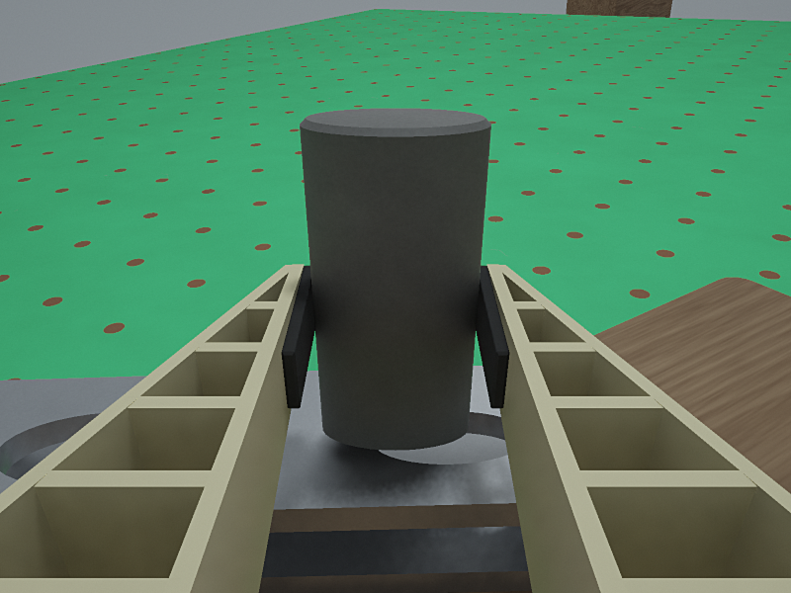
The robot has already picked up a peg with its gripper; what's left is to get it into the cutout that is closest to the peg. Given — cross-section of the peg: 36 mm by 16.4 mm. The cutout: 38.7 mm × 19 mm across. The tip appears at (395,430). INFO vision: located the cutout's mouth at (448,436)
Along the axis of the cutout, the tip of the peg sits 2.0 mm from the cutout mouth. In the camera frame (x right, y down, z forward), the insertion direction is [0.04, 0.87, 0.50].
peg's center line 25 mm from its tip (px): (395,347)
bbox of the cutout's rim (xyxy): [372, 411, 527, 464]
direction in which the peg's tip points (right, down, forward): [0.00, 0.86, 0.51]
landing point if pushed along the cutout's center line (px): (395,436)
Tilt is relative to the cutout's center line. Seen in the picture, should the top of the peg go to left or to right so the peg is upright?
left
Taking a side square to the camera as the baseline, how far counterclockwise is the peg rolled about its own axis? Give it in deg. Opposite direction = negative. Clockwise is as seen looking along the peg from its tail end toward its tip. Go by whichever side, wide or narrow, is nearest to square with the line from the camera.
0
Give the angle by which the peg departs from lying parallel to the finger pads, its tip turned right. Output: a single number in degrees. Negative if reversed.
0
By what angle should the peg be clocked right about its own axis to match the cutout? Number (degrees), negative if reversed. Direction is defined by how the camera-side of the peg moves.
0
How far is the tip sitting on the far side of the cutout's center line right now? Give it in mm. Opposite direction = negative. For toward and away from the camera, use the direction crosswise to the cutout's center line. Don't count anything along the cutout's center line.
0
